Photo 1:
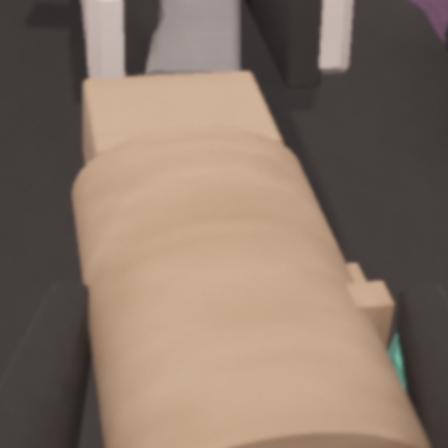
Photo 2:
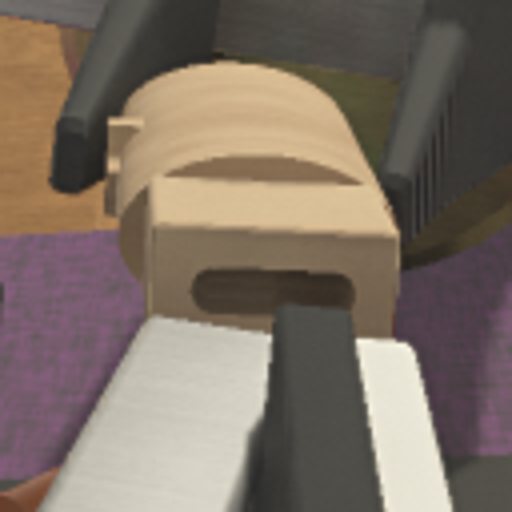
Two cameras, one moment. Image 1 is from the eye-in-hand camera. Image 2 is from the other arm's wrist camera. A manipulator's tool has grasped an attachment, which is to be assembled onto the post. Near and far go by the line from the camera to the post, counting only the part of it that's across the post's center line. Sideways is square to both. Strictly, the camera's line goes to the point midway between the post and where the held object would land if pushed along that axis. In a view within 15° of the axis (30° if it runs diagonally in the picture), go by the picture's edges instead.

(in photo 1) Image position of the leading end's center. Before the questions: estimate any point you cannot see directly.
(167,112)
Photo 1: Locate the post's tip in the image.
(192,81)
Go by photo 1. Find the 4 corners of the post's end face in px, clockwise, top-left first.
(145,69), (240,72), (239,92), (145,90)
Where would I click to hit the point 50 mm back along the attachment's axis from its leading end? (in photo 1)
(257,417)
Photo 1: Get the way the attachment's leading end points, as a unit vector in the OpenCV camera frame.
[-0.18, -0.46, 0.87]
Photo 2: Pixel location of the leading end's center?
(273,293)
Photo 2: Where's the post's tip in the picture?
(219,344)
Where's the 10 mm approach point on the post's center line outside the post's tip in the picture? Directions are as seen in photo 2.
(239,301)
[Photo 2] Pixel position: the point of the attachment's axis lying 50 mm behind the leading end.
(237,153)
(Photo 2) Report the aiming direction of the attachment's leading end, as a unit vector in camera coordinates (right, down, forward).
[0.04, 0.12, -0.99]
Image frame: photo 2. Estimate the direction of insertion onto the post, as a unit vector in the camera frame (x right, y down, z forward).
[-0.18, 0.16, -0.97]
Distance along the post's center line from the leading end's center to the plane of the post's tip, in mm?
11 mm
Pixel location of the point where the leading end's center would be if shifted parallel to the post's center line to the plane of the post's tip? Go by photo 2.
(254,340)
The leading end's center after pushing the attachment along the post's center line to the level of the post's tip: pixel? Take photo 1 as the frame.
(172,75)
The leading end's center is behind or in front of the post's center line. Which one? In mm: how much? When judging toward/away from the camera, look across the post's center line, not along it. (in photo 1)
In front, 1 mm
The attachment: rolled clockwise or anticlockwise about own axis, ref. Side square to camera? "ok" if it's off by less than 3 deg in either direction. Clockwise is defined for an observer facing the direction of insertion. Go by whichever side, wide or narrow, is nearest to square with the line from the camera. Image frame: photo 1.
Clockwise
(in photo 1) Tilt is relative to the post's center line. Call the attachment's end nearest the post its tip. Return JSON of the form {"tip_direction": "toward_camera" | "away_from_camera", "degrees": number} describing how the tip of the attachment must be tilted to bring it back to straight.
{"tip_direction": "away_from_camera", "degrees": 2.8}
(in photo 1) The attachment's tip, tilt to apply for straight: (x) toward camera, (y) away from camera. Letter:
y
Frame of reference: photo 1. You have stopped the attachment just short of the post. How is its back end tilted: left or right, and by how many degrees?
Right, 12.9°
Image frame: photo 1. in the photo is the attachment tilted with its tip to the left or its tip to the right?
left
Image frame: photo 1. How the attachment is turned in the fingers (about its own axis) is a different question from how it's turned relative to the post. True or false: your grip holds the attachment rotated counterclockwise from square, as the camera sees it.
False
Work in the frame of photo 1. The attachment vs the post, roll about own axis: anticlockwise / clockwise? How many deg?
Clockwise, 2.2 deg
